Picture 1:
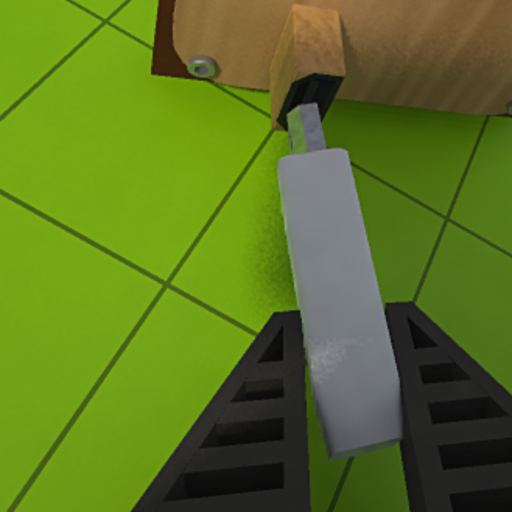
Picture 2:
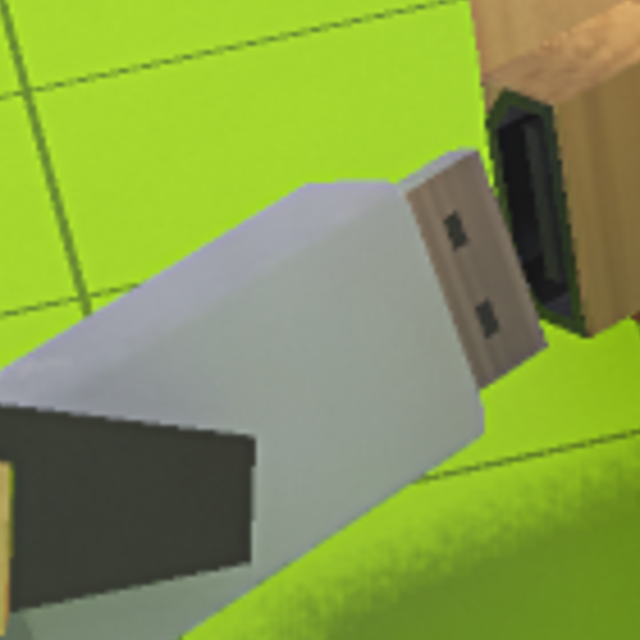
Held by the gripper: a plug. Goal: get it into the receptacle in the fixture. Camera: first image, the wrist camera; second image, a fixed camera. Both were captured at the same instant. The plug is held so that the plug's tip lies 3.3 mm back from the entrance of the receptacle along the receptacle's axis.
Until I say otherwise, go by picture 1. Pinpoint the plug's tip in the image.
(302, 127)

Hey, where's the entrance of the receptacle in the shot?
(306, 105)

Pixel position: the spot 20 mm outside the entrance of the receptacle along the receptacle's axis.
(313, 221)

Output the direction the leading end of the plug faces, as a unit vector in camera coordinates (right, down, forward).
[-0.22, -0.86, 0.46]

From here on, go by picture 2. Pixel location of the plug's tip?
(492, 247)

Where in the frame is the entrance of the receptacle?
(533, 209)

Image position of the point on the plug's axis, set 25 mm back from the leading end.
(224, 418)

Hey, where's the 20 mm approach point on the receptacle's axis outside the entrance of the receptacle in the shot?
(295, 334)

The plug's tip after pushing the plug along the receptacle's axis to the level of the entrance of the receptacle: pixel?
(531, 227)

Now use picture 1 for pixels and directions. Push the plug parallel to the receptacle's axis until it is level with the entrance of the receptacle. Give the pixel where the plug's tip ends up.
(301, 110)

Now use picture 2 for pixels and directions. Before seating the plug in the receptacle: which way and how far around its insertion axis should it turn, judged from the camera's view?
clockwise 15°

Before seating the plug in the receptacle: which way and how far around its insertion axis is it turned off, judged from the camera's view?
counterclockwise 15°

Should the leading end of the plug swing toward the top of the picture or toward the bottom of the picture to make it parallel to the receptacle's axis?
Down

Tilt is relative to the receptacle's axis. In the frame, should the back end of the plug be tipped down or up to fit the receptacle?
up

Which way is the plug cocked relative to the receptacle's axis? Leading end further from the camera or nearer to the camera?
Further

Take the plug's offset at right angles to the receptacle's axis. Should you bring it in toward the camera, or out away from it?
In toward the camera

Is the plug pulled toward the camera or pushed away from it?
pushed
